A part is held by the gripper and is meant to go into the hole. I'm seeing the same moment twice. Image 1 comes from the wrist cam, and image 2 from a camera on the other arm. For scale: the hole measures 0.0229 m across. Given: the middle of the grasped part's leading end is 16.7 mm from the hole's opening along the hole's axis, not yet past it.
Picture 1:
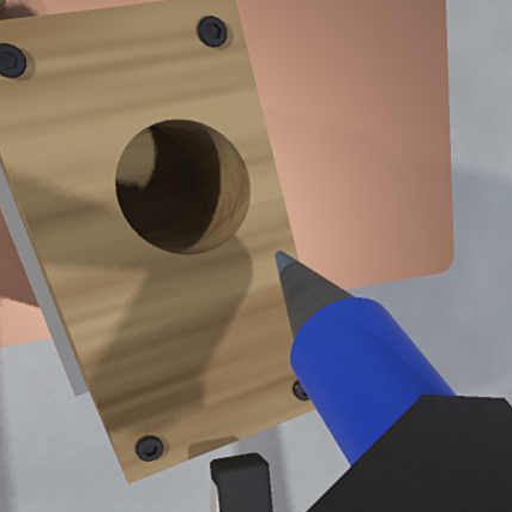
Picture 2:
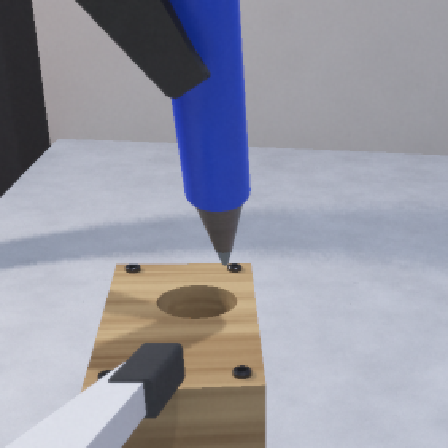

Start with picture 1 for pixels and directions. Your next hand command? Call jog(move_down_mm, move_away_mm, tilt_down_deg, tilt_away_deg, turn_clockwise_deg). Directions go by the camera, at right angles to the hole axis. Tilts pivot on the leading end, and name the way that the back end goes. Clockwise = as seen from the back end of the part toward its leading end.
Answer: jog(-6.1, -13.2, -21, -9, 0)

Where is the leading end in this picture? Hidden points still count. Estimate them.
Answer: (279, 255)

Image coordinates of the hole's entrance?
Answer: (186, 188)

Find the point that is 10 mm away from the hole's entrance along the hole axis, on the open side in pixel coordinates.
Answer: (200, 191)

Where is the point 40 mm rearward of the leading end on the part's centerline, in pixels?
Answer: (389, 410)

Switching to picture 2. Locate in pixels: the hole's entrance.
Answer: (197, 301)

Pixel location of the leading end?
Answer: (225, 263)

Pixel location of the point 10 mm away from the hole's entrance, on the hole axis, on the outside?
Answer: (196, 269)

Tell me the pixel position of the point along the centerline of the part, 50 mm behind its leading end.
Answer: (209, 102)

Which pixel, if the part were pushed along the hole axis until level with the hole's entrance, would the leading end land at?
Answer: (226, 318)

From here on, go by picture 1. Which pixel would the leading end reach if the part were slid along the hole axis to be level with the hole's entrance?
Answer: (248, 243)
